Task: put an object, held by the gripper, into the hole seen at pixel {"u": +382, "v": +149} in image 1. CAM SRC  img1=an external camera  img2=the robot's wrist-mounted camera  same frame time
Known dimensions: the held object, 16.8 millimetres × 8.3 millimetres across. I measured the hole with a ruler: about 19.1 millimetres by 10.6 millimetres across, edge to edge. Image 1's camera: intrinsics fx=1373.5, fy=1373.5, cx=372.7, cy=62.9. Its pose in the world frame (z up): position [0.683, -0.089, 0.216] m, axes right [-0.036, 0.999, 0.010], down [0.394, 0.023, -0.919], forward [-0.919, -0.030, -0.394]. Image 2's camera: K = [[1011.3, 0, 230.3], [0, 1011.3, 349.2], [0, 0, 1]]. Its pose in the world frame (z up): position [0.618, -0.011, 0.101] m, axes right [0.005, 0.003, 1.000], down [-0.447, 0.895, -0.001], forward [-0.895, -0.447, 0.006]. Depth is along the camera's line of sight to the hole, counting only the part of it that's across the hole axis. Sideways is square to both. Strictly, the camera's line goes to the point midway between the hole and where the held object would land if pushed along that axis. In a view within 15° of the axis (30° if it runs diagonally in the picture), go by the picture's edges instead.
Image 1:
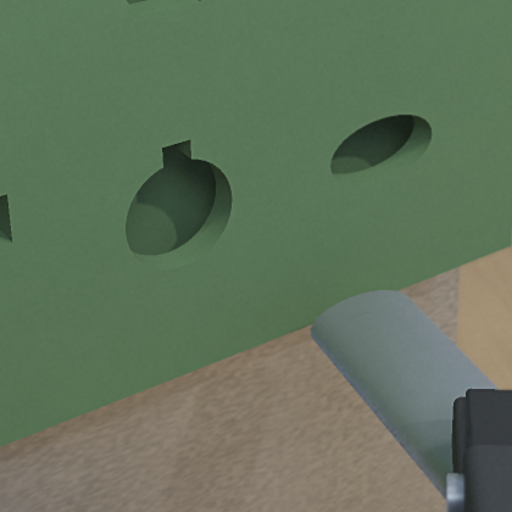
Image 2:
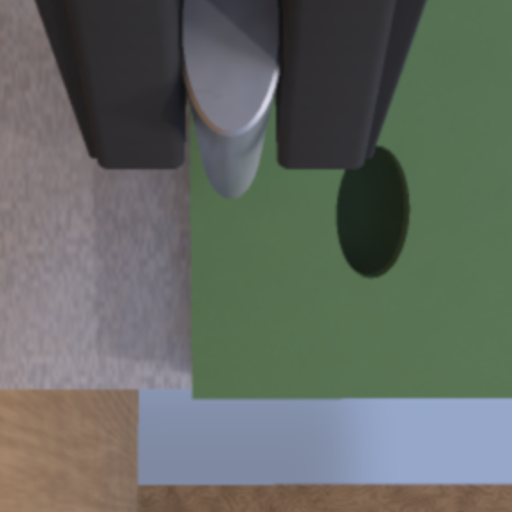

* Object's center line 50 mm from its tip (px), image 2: [230, 44]
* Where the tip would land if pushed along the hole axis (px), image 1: [324, 288]
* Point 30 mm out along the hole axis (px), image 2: [410, 229]
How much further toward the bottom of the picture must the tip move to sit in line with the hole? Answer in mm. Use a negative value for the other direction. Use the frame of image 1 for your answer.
-22.2
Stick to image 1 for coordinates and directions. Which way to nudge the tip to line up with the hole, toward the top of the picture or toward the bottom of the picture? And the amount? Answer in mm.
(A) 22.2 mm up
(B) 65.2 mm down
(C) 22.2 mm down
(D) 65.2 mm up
A
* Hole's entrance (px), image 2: [372, 212]
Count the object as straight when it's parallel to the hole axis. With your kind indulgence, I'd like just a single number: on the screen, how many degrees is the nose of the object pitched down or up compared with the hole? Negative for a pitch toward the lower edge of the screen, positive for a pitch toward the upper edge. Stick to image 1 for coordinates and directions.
+6°
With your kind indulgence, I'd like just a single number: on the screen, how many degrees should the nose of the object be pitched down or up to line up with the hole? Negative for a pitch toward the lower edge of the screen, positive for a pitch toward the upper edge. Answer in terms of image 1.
-6°
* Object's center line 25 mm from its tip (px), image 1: [445, 411]
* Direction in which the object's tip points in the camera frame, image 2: [0.00, -0.06, 1.00]
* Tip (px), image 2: [230, 136]
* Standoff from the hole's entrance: 9.4 mm
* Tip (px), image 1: [360, 316]
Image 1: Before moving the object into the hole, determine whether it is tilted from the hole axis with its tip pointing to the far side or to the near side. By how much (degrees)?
Far side, 6 degrees
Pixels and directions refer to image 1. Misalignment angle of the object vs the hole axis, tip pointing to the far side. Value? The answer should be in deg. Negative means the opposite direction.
+6
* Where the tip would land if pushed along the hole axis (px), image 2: [230, 136]
